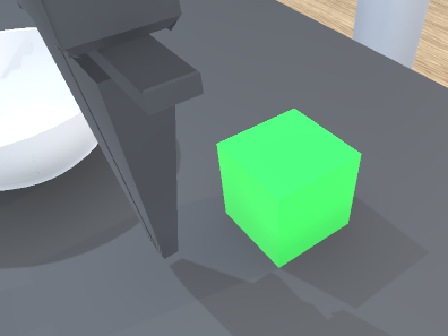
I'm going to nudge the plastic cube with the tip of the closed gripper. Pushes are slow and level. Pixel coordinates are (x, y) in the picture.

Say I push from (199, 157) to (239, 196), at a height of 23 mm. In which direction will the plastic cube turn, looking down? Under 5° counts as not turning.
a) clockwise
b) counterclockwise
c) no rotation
b
